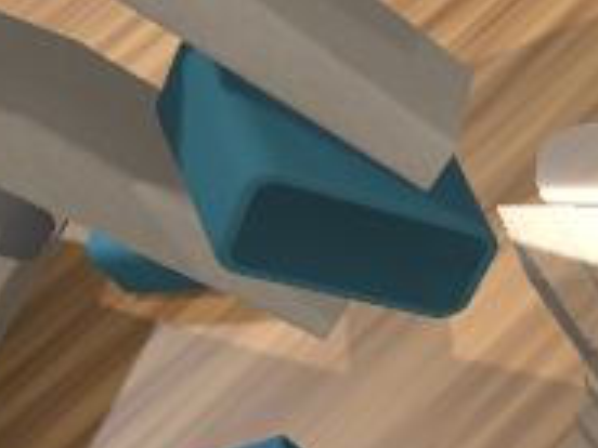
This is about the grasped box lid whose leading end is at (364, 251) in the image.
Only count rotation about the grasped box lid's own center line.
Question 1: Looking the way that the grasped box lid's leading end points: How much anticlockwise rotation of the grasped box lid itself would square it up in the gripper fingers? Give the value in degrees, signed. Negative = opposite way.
7
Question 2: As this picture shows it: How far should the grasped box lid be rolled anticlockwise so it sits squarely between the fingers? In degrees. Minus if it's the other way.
-7
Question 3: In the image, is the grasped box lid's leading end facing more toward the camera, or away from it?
toward
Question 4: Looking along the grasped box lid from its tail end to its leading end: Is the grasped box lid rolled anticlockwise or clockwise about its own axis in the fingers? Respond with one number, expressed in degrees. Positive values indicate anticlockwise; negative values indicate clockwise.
-7
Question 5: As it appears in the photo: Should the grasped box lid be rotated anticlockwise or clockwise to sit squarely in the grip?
clockwise
